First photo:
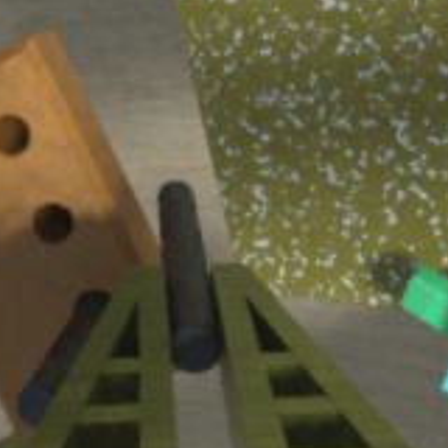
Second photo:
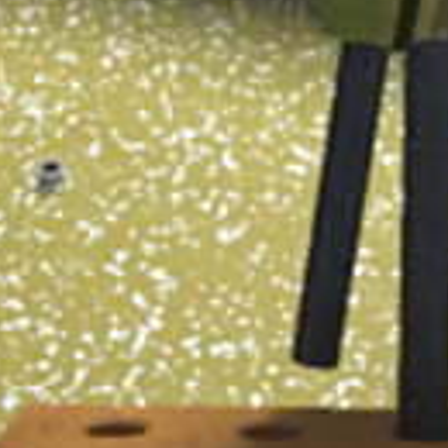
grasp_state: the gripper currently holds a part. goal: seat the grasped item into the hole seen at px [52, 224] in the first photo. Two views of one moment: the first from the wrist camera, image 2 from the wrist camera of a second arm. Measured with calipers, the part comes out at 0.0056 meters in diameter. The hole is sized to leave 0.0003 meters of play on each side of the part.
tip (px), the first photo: [175, 197]
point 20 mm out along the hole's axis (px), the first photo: [19, 257]
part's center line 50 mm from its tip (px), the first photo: [193, 334]
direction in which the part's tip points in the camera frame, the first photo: [-0.07, -0.17, 0.98]
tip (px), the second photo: [313, 365]
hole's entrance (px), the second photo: [269, 429]
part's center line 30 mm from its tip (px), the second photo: [357, 99]
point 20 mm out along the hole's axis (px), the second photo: [270, 228]
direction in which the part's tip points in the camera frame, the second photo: [-0.16, 0.98, 0.11]
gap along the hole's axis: 0.14 cm
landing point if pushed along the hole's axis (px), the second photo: [313, 377]
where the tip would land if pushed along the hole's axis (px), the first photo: [176, 195]

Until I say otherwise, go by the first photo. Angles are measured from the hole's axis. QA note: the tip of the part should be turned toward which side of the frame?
Right

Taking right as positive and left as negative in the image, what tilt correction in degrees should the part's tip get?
8°

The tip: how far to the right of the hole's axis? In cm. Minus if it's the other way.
1.93

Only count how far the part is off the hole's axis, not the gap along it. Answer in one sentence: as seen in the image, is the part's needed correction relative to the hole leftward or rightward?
Its needed correction is leftward.

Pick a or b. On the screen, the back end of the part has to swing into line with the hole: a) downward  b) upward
b

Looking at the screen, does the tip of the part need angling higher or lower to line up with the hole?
Lower

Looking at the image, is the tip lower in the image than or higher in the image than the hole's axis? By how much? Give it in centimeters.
higher, 0.48 cm

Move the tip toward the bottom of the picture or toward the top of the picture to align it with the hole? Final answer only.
down

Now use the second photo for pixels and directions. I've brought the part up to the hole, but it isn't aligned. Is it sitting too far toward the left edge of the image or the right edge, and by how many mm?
The right edge, 4.6 mm

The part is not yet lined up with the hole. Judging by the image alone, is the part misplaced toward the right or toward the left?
Toward the right

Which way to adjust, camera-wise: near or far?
Near.

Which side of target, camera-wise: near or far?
Far.
